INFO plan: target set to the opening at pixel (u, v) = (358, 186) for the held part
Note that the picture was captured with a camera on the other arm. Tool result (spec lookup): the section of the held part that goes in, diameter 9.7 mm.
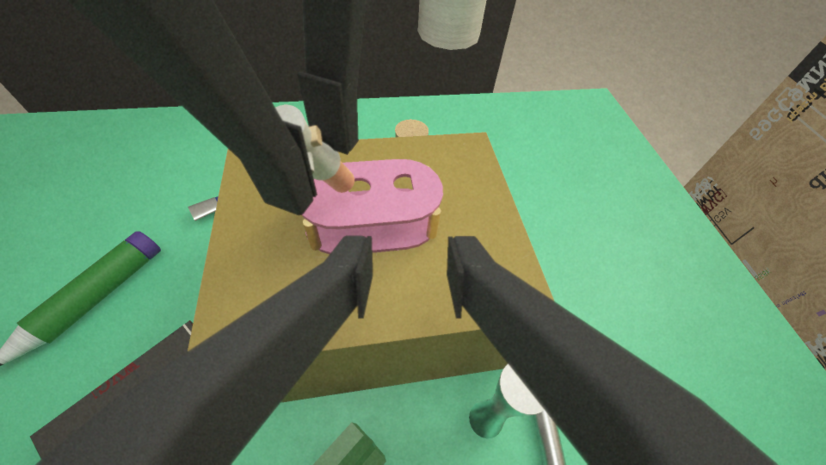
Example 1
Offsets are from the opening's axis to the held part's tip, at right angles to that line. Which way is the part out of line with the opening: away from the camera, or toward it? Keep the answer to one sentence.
It is out of line toward the camera.

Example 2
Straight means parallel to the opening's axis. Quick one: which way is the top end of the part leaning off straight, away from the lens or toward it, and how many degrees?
Toward the lens, 23°

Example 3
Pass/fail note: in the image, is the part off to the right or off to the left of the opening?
Off to the left

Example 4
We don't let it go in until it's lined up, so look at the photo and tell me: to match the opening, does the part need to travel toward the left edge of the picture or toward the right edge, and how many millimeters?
Toward the right edge, 6 mm

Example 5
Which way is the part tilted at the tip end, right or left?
Right

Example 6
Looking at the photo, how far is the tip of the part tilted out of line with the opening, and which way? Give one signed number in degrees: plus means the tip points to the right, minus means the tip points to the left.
17°
